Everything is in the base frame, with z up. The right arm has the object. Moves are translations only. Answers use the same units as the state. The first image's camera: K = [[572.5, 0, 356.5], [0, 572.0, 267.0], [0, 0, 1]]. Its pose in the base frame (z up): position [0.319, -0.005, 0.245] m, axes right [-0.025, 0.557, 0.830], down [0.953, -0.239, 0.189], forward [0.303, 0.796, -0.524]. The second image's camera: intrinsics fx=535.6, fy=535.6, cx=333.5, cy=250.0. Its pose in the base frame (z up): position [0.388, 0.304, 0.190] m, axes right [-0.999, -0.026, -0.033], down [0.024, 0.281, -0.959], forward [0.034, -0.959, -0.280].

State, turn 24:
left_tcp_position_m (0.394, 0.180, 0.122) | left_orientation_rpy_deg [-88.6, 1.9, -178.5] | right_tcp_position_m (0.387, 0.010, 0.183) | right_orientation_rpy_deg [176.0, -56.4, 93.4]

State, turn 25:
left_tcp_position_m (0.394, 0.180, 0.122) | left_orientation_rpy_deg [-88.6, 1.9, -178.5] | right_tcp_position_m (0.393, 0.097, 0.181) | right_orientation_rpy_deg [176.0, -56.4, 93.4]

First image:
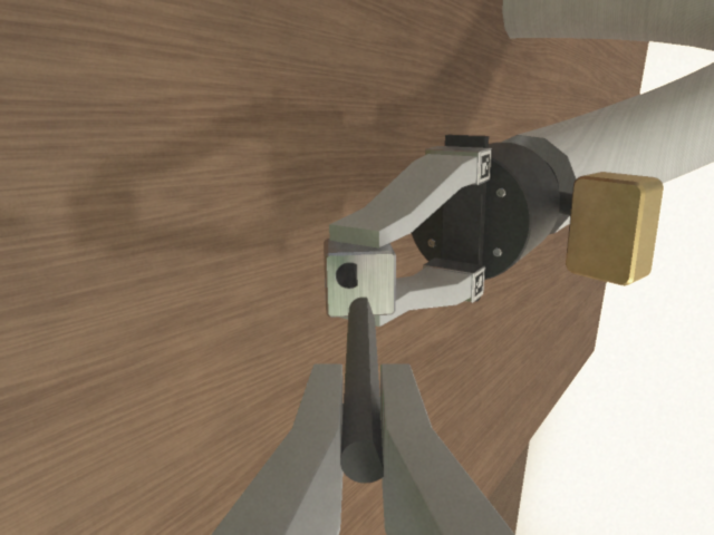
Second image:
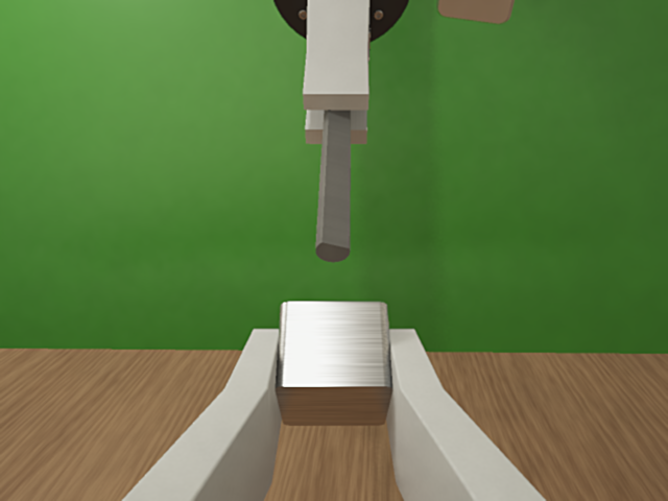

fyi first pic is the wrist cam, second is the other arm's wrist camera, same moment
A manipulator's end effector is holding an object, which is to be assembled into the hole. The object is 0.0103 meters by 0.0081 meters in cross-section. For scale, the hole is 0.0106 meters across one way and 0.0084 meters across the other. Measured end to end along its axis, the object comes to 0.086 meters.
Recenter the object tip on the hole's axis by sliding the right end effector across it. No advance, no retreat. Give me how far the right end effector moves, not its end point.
(-0.004, -0.002, -0.003)

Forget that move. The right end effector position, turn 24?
(0.387, 0.010, 0.183)

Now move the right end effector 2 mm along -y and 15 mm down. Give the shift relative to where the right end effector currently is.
(0.000, -0.002, -0.015)
